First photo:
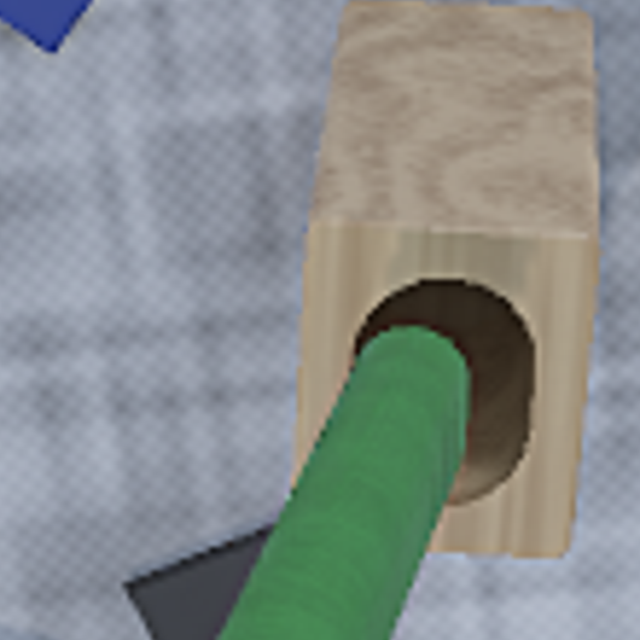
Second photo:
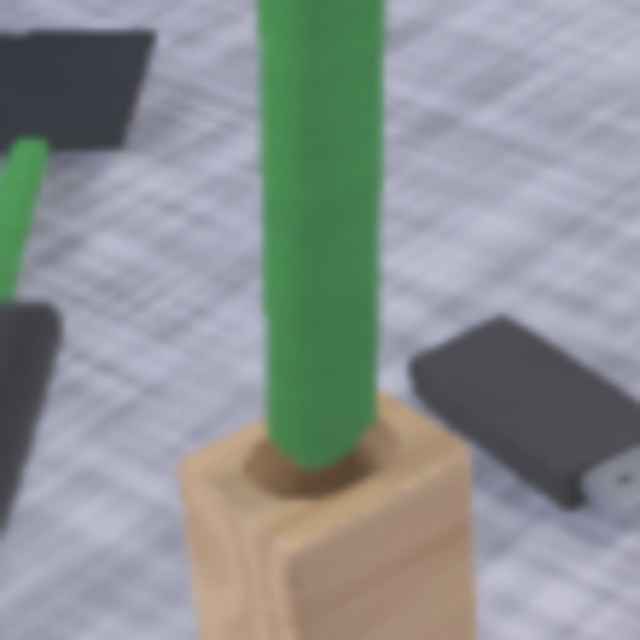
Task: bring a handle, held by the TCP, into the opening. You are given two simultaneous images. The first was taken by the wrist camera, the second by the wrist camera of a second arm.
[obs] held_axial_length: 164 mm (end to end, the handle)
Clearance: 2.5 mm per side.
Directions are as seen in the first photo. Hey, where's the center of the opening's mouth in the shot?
x=441, y=394
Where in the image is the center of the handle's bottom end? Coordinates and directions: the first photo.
x=417, y=392
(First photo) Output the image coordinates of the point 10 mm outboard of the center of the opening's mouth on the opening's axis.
x=437, y=450
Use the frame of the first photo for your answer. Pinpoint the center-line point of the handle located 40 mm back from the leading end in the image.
x=314, y=623
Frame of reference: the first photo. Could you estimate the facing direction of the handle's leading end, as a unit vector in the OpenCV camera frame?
[0.25, -0.50, 0.83]
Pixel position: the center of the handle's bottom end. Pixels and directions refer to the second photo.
x=322, y=446
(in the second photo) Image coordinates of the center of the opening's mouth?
x=322, y=454
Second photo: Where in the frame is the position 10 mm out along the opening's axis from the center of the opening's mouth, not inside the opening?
x=316, y=377
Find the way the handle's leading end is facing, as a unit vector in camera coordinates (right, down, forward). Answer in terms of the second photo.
[-0.04, 0.75, 0.66]
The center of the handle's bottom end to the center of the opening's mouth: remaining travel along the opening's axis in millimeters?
2.6 mm
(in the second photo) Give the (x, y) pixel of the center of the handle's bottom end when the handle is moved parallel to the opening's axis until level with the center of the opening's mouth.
x=324, y=465
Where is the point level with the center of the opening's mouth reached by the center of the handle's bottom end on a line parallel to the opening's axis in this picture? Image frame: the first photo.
x=418, y=378
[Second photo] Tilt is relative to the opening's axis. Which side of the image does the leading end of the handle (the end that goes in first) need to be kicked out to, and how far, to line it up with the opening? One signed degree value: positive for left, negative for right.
-4°
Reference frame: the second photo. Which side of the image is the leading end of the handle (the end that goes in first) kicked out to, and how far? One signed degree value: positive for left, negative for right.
4°
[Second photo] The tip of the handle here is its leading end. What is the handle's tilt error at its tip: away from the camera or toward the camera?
The tip is off by 7° away from the camera.
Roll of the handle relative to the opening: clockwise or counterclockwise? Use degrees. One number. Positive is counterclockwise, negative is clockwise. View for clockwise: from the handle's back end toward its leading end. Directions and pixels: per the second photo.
0
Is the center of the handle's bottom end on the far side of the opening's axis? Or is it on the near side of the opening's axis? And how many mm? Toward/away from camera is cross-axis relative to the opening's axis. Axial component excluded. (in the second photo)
Near side, 2.0 mm
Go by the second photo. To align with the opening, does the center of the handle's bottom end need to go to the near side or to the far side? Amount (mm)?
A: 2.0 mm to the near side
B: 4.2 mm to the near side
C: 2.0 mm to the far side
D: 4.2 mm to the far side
C
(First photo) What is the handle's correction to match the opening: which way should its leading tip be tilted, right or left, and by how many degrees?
Left, 8 degrees
